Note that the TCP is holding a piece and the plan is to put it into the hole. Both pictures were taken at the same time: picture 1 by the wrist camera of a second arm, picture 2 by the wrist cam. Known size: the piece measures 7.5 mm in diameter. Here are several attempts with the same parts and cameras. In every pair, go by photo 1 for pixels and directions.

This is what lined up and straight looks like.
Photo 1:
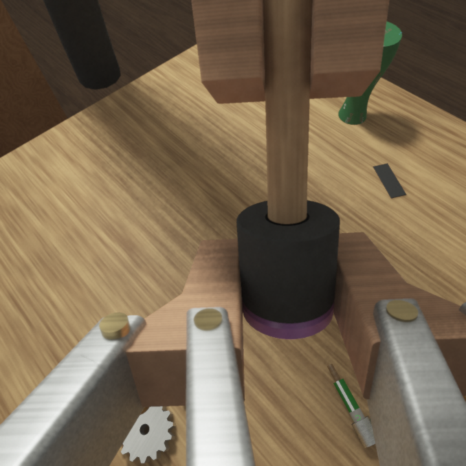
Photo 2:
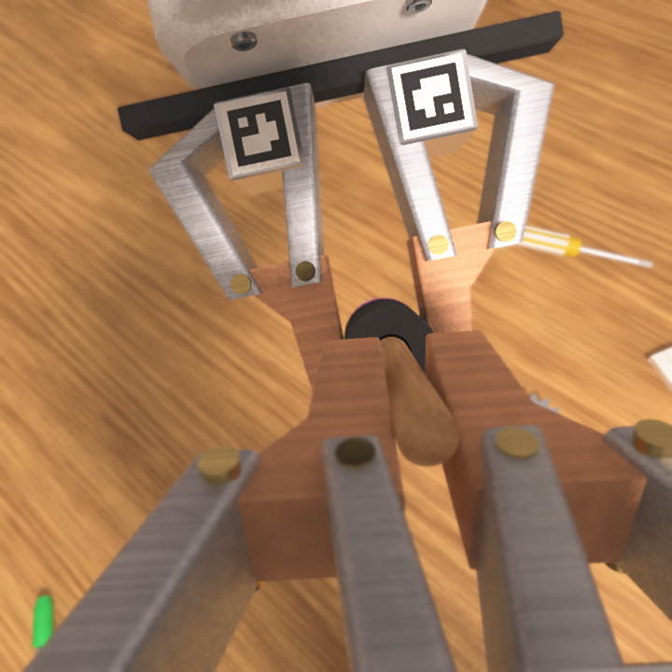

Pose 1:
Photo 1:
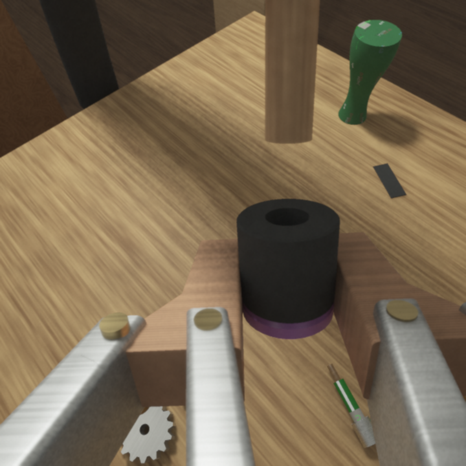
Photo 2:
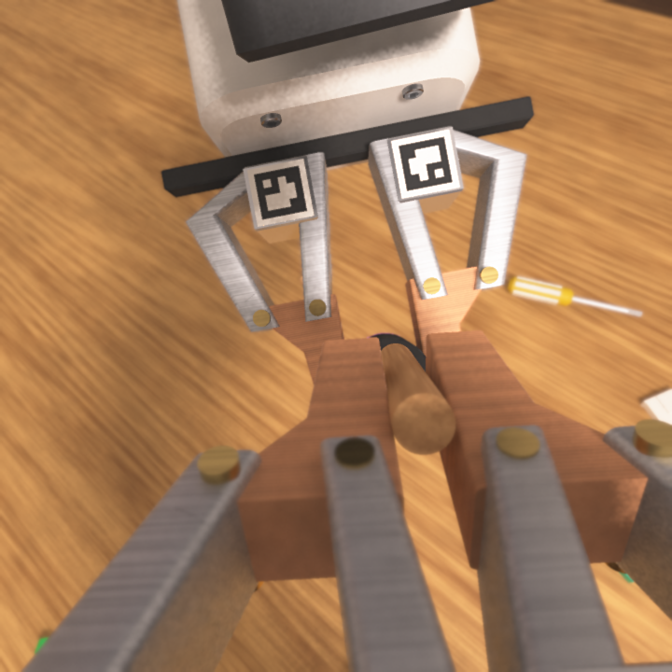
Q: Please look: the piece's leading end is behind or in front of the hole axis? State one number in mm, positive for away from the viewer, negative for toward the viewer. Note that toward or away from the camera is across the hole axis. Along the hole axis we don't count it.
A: -6.4
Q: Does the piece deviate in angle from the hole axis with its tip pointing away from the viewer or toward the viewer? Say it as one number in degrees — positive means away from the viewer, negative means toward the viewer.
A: -2
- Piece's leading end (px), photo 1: (288, 139)

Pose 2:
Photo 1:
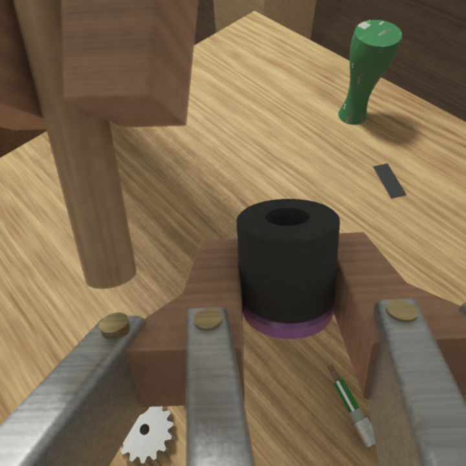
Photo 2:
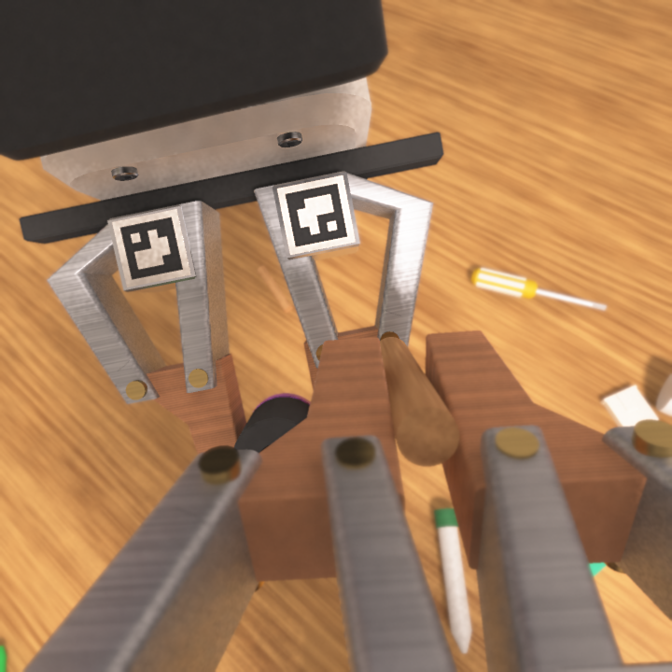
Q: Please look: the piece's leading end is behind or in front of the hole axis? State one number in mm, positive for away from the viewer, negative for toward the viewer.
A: -15.7
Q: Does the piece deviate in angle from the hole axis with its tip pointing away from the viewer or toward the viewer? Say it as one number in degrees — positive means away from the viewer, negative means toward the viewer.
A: -1
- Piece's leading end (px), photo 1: (111, 275)

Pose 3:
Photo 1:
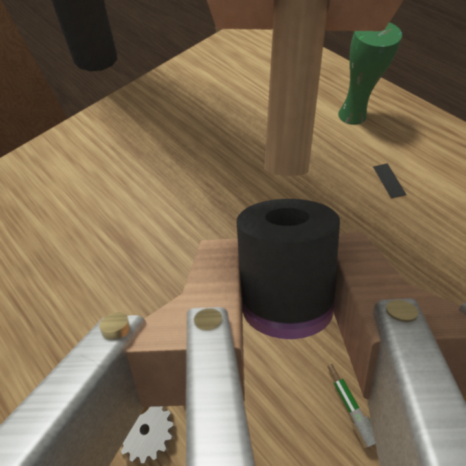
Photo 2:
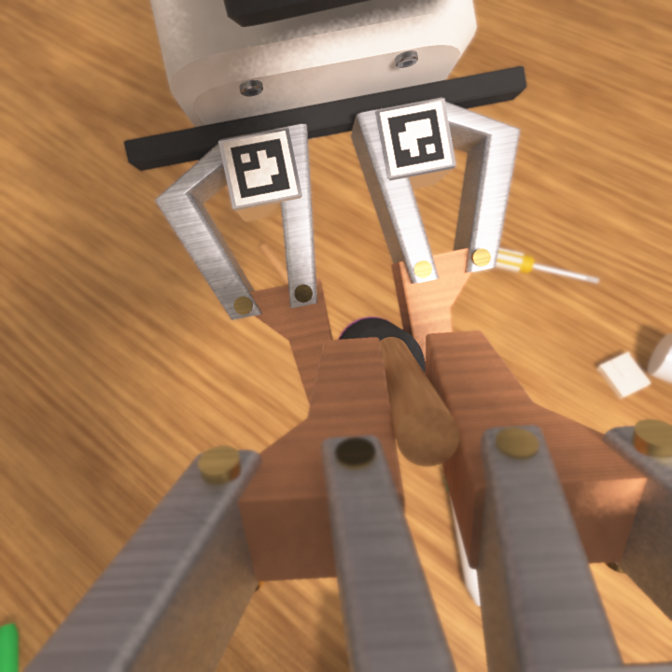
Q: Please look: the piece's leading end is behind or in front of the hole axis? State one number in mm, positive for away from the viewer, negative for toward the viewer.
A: -5.3
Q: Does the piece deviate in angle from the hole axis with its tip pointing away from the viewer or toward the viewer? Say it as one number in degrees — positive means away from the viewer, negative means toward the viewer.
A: -1
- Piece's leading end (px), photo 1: (286, 169)

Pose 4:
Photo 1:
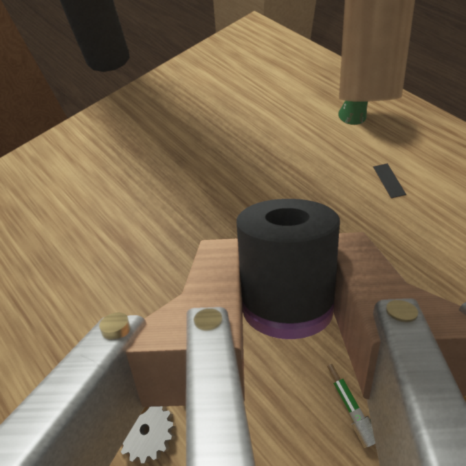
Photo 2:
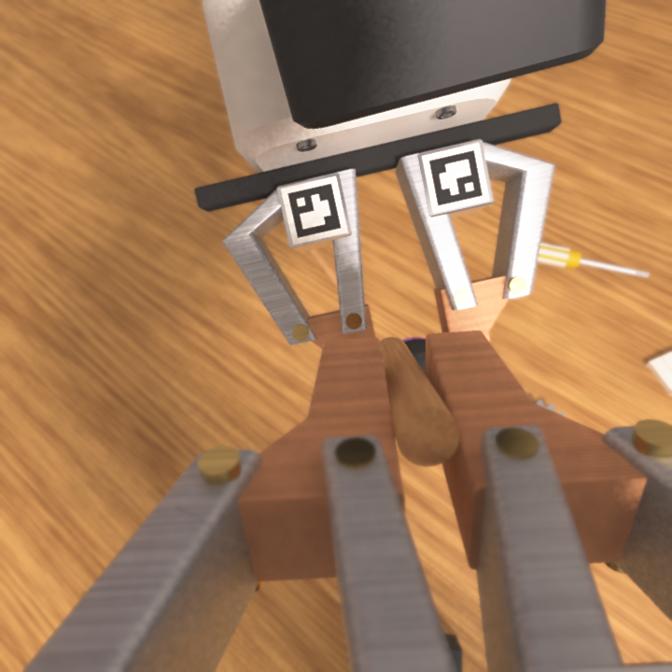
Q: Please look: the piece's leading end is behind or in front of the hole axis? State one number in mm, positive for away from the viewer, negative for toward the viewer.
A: -14.1
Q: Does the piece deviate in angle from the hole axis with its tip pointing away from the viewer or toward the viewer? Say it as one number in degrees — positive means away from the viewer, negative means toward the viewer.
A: 0
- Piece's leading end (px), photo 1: (369, 97)

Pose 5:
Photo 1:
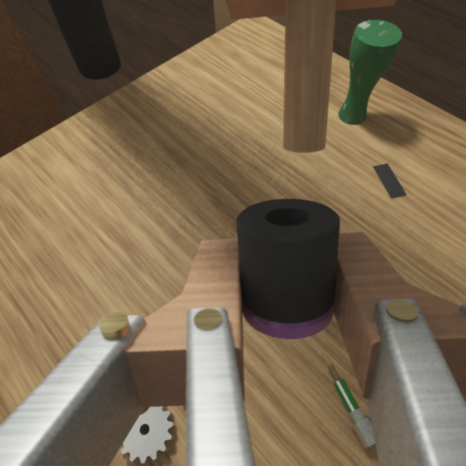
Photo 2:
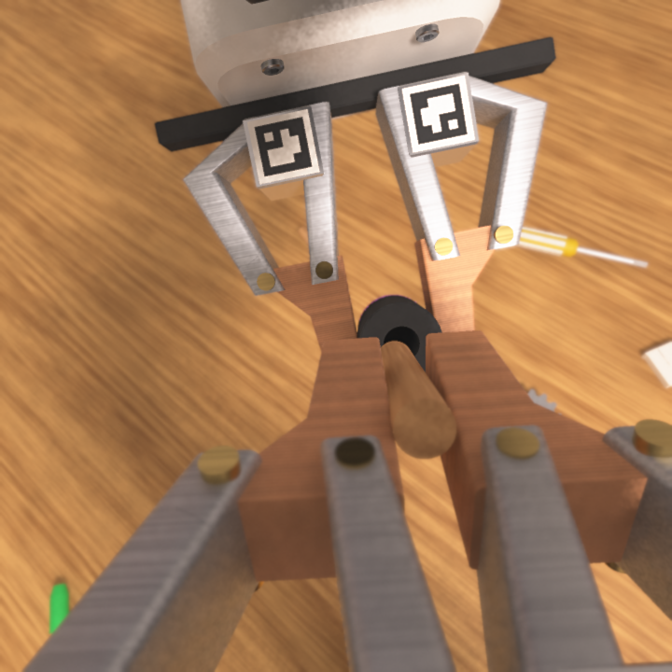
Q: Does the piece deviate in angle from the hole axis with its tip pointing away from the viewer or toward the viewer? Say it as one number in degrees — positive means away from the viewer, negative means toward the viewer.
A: 2
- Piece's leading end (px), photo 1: (304, 146)
